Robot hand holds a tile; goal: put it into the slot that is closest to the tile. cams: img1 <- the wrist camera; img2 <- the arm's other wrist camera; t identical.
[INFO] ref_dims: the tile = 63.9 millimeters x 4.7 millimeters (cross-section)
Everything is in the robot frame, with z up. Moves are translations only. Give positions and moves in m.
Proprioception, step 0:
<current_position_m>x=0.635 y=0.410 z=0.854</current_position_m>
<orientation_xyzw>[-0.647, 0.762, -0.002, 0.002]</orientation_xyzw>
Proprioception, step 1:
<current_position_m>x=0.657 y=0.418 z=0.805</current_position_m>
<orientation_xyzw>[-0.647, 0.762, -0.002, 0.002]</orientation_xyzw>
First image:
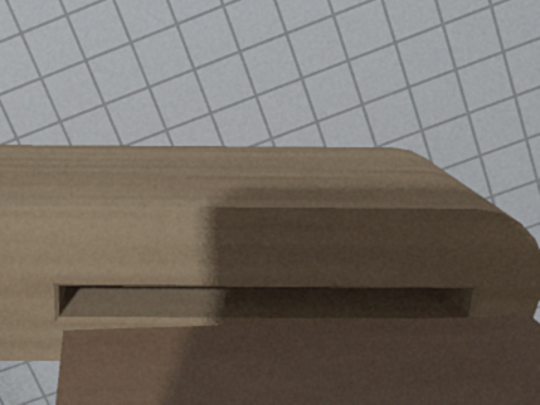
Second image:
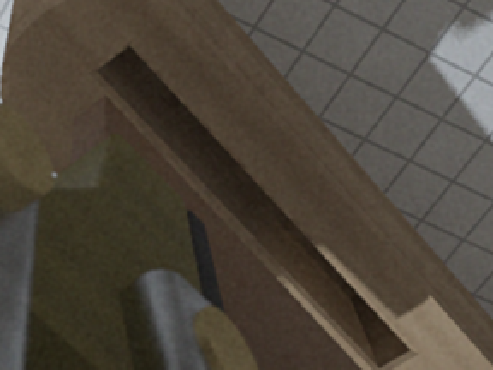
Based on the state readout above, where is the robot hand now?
x=0.657 y=0.418 z=0.805

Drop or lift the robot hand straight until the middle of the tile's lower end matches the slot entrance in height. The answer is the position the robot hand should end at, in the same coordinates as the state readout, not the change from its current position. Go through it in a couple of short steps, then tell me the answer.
Now at x=0.657 y=0.418 z=0.805
Move by x=0.000 y=0.000 z=-0.012
x: 0.657 + 0.000 = 0.657
y: 0.418 + 0.000 = 0.418
z: 0.805 - 0.012 = 0.793
Answer: x=0.657 y=0.418 z=0.793

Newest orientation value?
[-0.647, 0.762, -0.002, 0.002]
